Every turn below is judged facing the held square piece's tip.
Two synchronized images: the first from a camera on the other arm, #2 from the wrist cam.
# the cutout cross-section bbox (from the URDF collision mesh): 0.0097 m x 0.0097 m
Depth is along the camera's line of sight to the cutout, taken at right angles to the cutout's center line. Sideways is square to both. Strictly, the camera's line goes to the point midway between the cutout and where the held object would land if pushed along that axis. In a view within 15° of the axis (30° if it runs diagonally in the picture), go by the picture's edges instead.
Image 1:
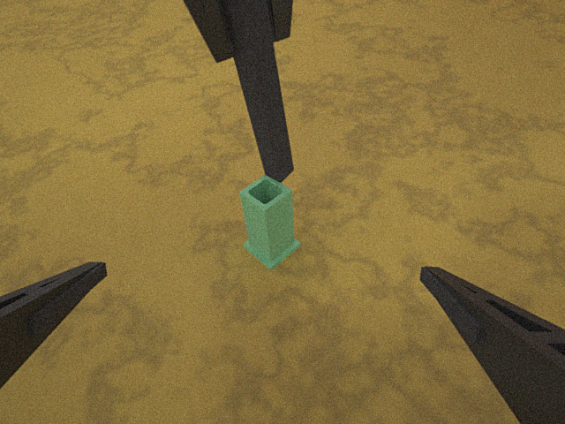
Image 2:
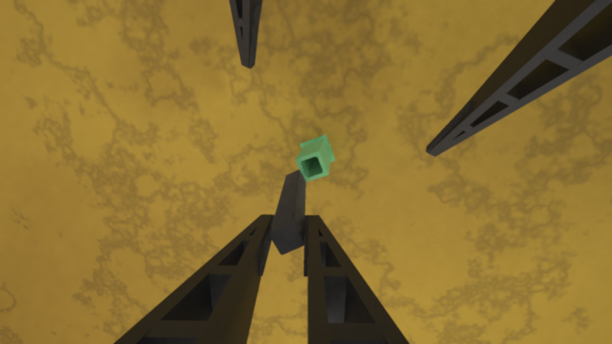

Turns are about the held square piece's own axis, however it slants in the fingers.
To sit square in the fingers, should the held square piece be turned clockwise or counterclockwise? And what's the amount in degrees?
counterclockwise, 27.2°
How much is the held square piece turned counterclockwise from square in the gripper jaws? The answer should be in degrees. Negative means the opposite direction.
-27.2
